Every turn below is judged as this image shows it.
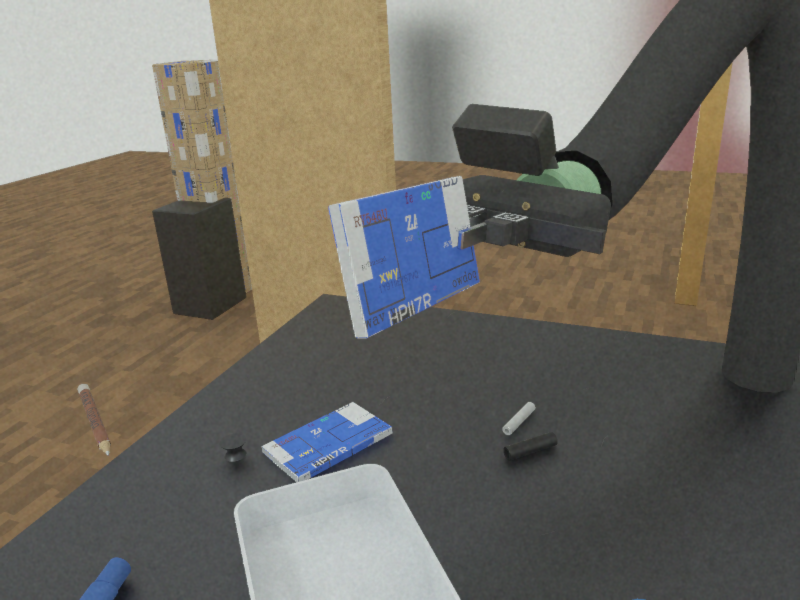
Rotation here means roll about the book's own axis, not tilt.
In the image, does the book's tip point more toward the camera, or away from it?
toward
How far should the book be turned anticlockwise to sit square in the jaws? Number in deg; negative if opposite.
-17
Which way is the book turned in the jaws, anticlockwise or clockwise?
anticlockwise
